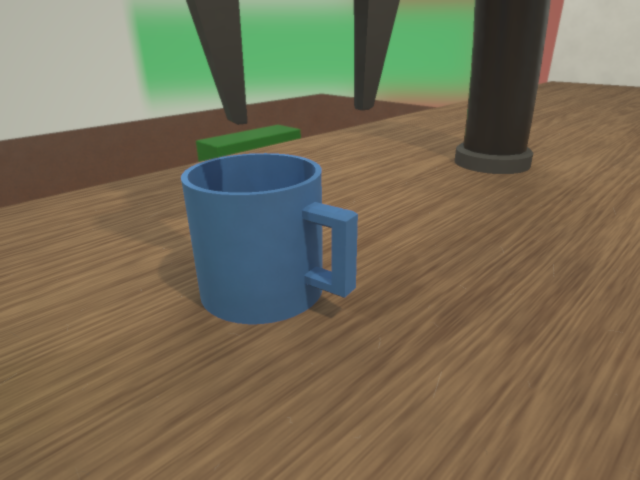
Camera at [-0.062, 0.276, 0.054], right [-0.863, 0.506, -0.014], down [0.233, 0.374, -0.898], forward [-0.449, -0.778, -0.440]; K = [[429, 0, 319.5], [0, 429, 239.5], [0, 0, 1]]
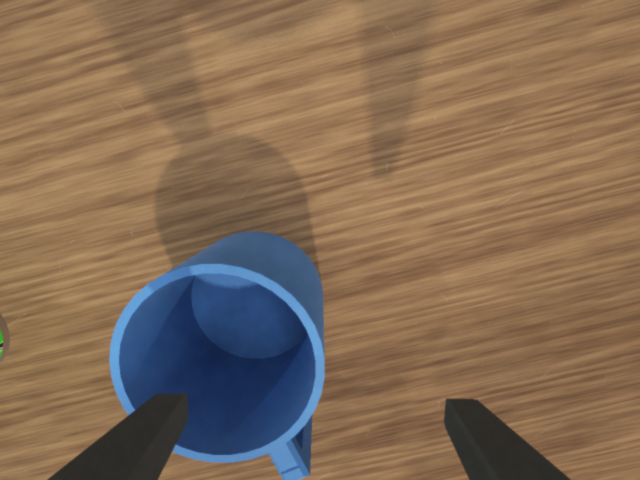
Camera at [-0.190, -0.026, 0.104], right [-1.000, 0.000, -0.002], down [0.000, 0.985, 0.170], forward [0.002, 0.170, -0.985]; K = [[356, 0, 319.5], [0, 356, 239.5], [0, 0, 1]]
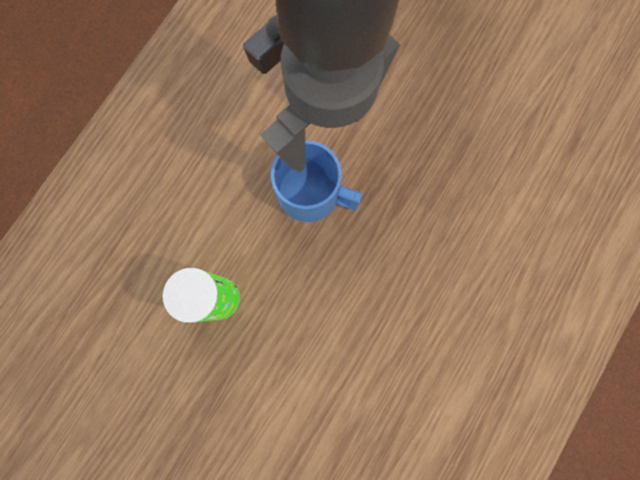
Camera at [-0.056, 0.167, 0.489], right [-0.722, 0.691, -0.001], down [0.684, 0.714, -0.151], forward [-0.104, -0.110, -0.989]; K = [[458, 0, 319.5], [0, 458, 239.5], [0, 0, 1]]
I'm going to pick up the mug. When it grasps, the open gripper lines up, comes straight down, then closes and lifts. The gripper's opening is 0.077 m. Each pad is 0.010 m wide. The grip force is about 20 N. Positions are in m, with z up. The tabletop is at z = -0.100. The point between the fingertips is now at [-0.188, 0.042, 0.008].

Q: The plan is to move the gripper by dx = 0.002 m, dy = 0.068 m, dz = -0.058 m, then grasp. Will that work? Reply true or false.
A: false
